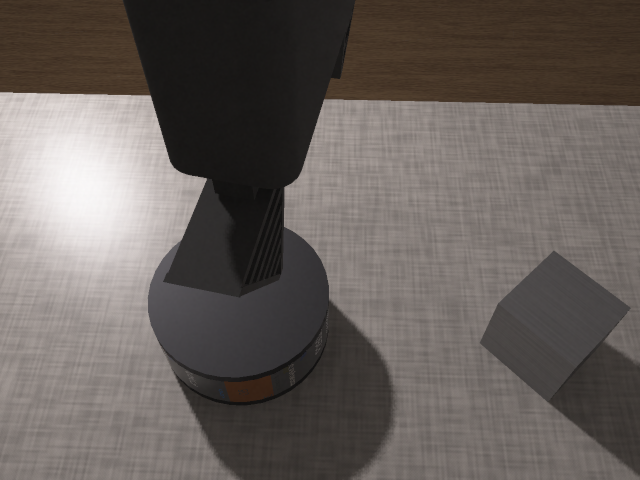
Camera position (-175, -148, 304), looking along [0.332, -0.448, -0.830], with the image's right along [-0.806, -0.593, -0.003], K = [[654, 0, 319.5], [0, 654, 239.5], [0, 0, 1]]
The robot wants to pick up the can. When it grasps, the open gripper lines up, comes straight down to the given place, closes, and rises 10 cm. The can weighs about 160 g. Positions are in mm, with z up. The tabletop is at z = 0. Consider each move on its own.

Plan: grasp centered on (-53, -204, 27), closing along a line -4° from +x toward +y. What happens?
A finger catches its edge, and pushes it aside.

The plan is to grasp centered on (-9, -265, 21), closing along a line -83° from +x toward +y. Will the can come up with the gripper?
No
